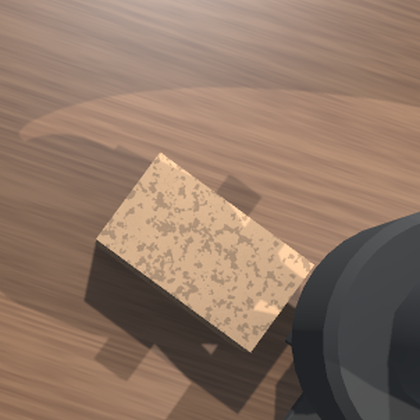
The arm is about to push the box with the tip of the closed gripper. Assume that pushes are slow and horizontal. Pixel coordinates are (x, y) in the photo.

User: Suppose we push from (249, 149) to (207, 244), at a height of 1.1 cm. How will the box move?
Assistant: It slides along with almost no turn.
